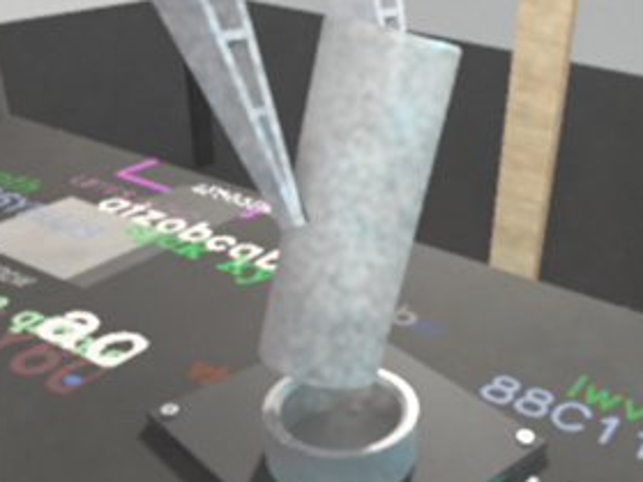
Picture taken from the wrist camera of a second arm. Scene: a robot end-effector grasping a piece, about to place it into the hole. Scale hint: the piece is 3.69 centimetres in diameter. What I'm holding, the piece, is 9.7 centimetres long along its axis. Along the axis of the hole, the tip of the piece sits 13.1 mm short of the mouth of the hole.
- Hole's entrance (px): (341, 405)
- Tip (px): (319, 361)
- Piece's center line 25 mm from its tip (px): (336, 284)
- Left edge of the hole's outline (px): (278, 406)
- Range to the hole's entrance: 25.1 cm
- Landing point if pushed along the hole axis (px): (319, 395)

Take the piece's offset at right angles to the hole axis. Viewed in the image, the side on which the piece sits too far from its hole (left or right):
Left

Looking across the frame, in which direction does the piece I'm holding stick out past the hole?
To the left.

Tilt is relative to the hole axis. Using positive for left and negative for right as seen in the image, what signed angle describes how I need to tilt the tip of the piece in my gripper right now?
-12°

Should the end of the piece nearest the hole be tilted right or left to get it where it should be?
right

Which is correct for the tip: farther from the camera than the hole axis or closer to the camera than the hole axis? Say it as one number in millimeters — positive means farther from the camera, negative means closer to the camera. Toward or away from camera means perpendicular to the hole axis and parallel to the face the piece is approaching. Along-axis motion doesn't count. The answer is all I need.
5.5

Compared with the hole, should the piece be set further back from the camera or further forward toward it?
Further forward

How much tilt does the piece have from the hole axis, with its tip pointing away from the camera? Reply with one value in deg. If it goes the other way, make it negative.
-11
